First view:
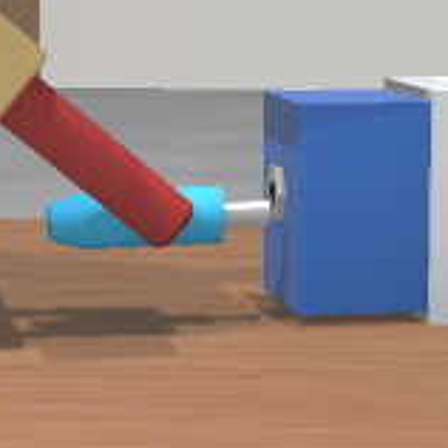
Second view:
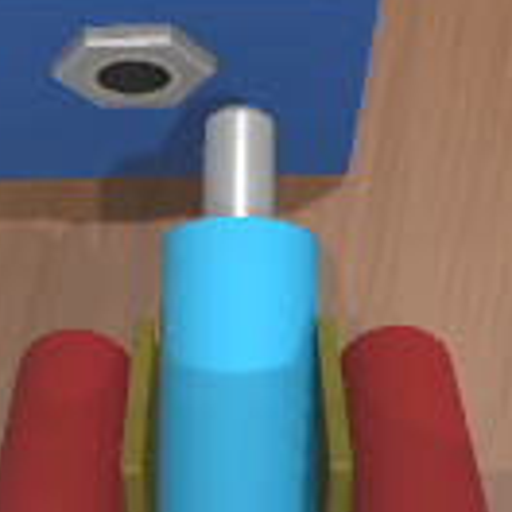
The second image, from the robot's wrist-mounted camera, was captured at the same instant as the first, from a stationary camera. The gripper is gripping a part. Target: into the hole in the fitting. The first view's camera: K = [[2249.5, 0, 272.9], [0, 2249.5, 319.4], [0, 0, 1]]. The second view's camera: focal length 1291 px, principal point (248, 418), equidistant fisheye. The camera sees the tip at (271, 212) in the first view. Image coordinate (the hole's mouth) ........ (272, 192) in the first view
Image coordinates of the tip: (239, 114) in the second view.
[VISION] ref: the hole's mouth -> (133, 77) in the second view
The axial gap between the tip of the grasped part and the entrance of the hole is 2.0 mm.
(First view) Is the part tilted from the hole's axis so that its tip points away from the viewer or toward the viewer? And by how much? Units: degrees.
1° toward
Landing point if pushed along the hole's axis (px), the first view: (280, 212)
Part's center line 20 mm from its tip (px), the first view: (177, 216)
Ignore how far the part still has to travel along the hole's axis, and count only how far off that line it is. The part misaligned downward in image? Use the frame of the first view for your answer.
Yes
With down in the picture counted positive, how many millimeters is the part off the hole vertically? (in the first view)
4 mm
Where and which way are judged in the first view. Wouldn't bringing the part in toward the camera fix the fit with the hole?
No
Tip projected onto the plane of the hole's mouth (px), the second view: (239, 93)
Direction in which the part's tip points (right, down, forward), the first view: [0.98, -0.05, 0.18]
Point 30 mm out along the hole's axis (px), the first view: (133, 195)
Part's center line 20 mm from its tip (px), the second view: (236, 354)
